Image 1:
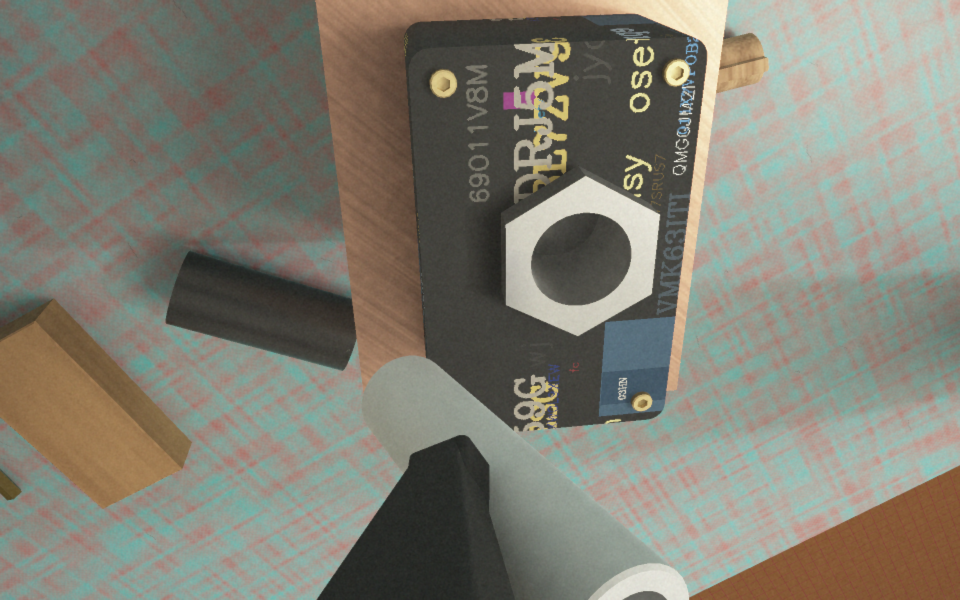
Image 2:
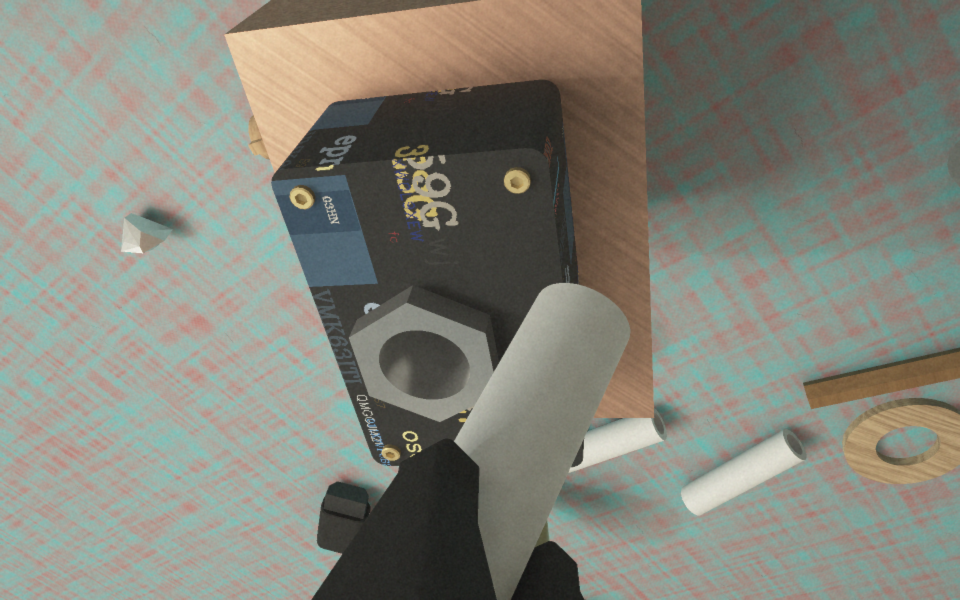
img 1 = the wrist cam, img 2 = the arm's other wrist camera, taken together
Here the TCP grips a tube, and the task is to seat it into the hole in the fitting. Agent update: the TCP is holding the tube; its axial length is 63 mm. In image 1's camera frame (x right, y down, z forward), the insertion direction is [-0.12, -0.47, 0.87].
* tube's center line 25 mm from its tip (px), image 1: (467, 464)
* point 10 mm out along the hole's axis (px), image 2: (413, 402)
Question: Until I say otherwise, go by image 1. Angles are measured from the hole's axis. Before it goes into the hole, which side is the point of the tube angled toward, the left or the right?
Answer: It's angled toward the left.
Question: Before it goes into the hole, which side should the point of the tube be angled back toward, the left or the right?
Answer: It should be angled back toward the right.
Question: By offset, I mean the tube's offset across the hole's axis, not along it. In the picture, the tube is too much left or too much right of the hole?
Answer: Too much left
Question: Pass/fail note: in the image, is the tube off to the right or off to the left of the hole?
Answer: Off to the left
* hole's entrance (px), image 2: (424, 366)
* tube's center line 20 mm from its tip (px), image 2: (532, 416)
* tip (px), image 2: (582, 319)
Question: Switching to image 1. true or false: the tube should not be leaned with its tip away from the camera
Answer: true
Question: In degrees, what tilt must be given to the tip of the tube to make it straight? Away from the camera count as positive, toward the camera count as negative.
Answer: -6°
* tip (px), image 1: (406, 399)
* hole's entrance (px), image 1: (581, 260)
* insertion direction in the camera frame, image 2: [0.15, -0.60, 0.78]
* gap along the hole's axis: 10.9 mm
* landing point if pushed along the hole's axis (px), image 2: (584, 280)
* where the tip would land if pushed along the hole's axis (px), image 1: (404, 365)
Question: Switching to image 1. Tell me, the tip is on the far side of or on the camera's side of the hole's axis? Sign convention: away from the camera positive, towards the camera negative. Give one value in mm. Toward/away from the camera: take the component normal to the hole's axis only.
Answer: 11.9
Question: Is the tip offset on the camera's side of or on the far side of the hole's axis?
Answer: far side
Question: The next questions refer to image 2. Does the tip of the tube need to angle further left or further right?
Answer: Further left
